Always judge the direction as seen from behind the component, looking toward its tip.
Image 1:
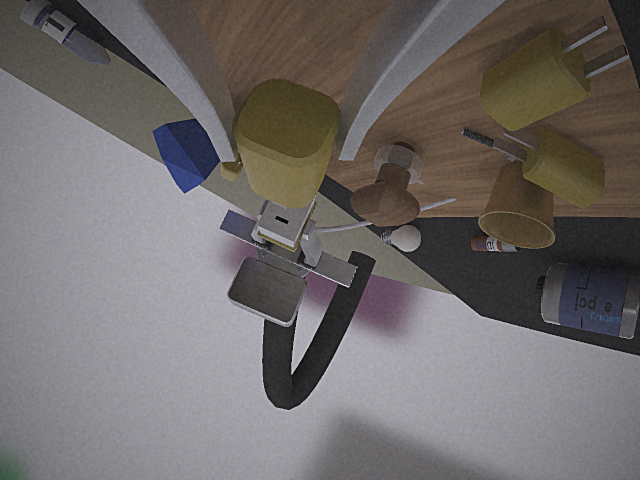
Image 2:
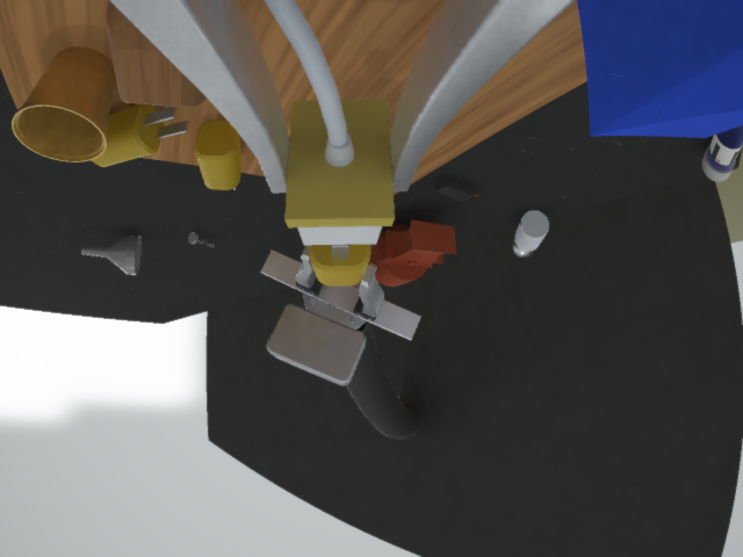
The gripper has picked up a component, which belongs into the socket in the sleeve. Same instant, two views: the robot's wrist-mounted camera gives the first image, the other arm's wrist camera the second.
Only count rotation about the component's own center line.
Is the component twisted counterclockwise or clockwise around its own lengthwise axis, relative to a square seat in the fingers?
clockwise

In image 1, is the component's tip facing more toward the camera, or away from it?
away

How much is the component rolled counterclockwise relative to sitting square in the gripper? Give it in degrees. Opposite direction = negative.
-26
